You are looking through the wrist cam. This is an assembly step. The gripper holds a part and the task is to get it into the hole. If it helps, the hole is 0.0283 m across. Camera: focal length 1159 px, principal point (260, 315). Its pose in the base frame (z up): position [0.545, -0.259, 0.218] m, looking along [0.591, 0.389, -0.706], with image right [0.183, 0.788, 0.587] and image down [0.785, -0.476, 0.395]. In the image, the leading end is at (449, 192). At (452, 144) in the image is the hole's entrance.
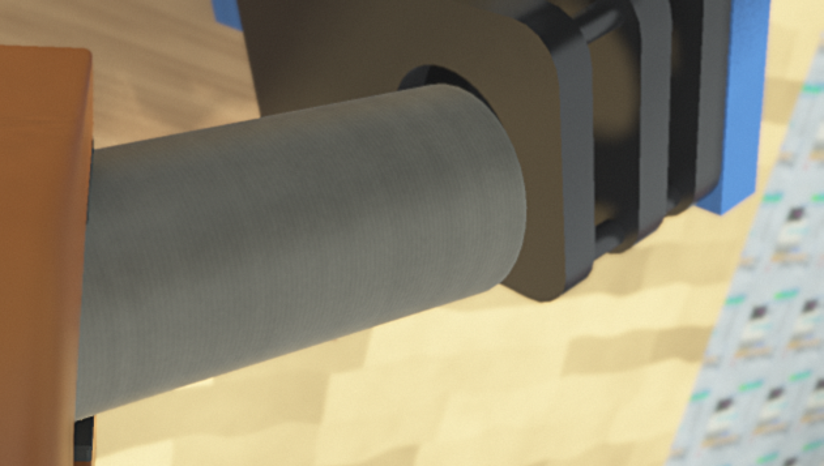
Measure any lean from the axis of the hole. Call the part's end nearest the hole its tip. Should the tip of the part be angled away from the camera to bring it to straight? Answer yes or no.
no
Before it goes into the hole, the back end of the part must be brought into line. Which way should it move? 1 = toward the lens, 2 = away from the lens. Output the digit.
2
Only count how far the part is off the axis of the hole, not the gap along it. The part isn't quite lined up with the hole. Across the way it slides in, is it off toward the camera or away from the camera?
toward
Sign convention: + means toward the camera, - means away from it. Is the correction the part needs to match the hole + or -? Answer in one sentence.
The correction is -.
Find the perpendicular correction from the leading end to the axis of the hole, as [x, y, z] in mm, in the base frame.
[16.6, 0.0, -30.5]
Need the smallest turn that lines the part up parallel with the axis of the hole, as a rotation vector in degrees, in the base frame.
[-3, 0, 15]
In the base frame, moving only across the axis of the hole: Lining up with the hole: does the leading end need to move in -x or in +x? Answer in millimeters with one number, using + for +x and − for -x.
16.6
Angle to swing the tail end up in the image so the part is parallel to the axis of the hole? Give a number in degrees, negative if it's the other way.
-13
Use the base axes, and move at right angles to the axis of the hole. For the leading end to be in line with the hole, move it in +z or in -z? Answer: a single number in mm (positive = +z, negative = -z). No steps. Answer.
-30.5
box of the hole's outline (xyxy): [394, 65, 514, 220]
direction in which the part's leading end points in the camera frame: [0.84, -0.24, 0.49]
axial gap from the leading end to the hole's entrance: 28.3 mm
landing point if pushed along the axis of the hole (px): (595, 104)
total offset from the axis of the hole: 34.7 mm
